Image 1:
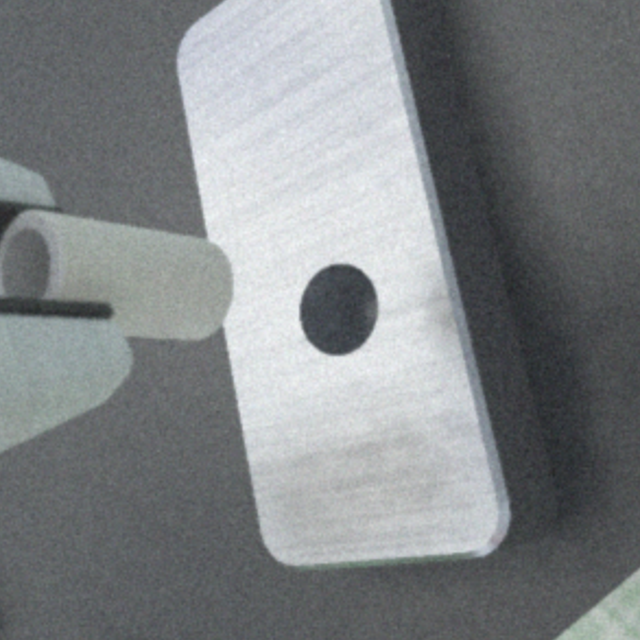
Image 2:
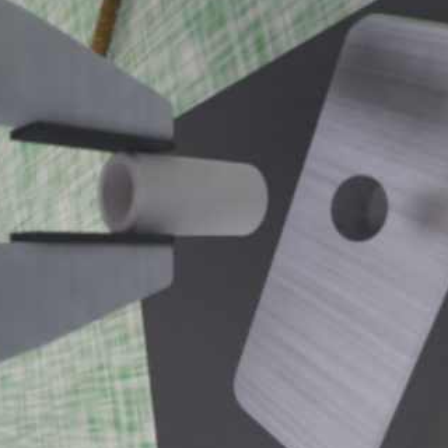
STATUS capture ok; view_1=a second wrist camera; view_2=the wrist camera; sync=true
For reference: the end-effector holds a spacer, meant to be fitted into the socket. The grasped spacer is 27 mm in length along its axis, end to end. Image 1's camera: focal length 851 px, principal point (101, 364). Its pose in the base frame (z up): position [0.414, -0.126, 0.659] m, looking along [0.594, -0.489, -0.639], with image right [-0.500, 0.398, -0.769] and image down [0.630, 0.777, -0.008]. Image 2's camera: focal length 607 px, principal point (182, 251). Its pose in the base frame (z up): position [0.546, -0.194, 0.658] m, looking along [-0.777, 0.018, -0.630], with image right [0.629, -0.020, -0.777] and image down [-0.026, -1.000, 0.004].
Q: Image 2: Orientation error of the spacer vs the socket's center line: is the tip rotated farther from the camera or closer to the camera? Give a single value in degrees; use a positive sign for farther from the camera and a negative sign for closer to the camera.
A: -1

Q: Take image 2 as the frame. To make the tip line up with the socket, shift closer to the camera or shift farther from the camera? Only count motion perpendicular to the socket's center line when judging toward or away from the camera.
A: Closer

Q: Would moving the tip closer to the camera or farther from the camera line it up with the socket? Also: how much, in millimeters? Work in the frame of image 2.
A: Closer, 1.9 mm

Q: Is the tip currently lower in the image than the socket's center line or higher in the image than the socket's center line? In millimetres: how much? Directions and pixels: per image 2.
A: Higher, 0.1 mm

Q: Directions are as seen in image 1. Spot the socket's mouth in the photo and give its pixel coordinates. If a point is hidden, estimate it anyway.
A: (337, 309)

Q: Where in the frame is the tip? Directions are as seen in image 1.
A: (195, 289)

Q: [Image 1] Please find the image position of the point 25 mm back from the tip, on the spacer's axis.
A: (37, 271)

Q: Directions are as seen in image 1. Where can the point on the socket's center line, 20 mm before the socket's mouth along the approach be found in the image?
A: (252, 302)

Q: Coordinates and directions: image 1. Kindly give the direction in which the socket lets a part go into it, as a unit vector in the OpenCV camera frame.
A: [0.77, 0.01, 0.64]

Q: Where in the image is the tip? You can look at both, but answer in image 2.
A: (241, 199)

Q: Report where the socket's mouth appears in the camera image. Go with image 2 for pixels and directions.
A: (358, 208)

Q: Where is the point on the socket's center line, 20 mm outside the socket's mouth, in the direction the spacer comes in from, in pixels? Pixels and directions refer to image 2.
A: (296, 204)

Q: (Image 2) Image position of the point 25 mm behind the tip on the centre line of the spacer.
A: (125, 193)

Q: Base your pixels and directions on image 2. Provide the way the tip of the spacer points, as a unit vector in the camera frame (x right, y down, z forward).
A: [0.79, -0.01, 0.62]

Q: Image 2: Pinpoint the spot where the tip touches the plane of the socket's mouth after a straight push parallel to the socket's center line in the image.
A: (350, 207)

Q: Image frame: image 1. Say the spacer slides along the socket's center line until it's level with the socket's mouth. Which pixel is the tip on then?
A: (346, 303)

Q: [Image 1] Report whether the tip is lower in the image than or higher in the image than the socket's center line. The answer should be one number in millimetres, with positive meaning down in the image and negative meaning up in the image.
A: -1.1
